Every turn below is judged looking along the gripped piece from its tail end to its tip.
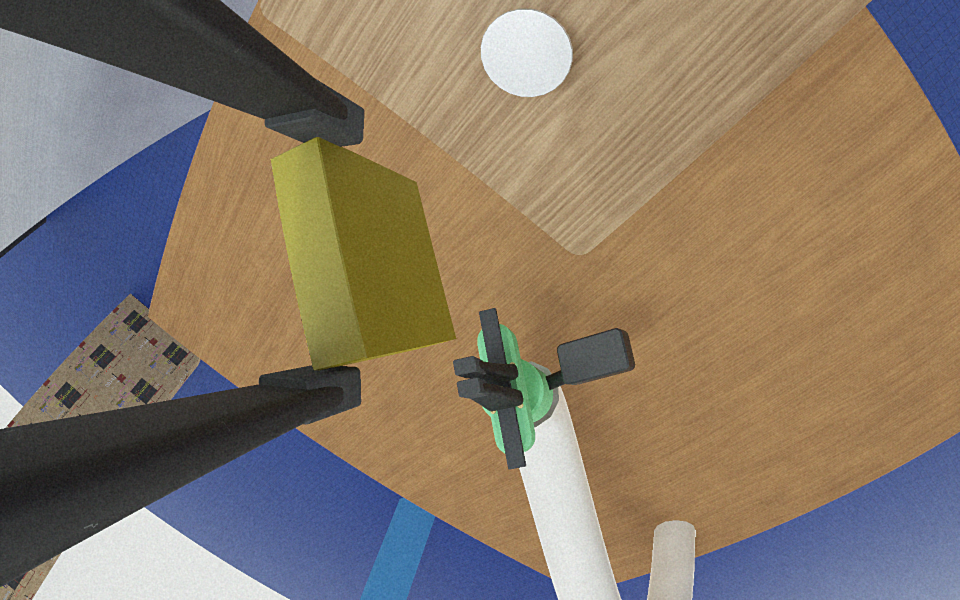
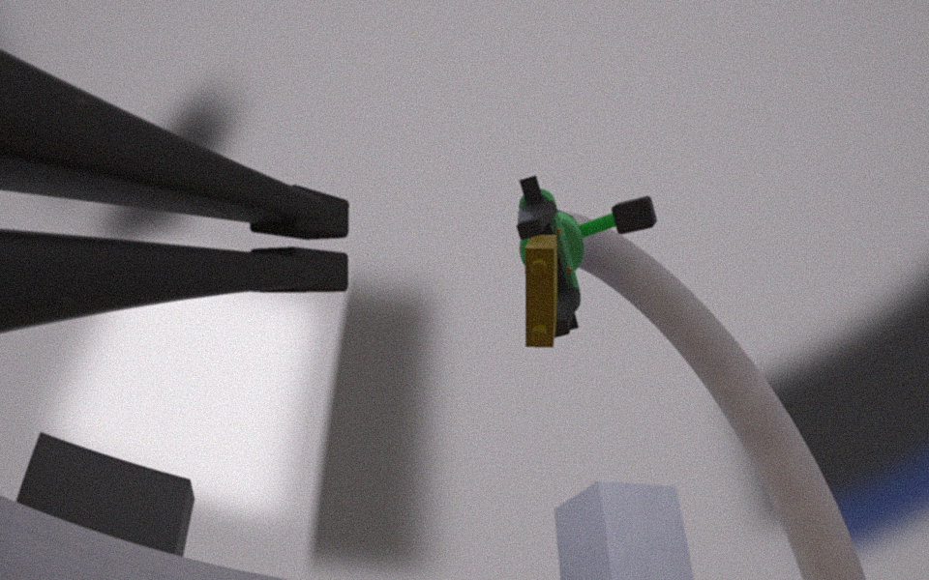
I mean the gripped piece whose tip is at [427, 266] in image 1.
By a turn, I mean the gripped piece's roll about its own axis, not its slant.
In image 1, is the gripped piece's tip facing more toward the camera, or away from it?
away
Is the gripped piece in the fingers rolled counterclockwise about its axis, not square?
yes
